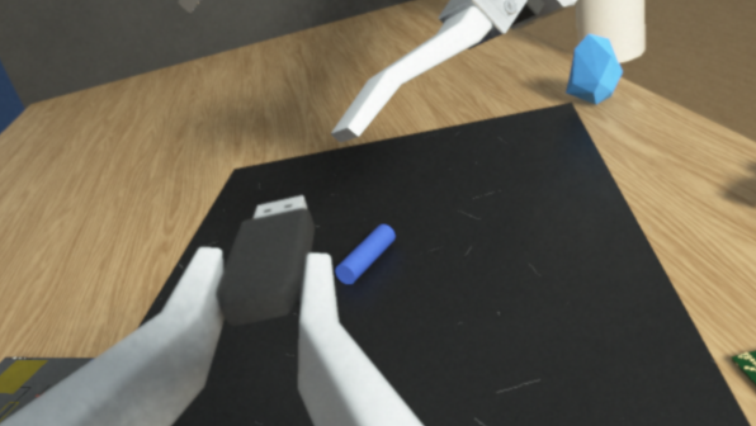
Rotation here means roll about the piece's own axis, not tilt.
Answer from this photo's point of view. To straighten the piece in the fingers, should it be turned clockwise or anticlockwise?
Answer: clockwise
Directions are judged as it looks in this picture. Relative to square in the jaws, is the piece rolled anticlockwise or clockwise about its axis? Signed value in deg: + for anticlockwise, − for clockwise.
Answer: 17
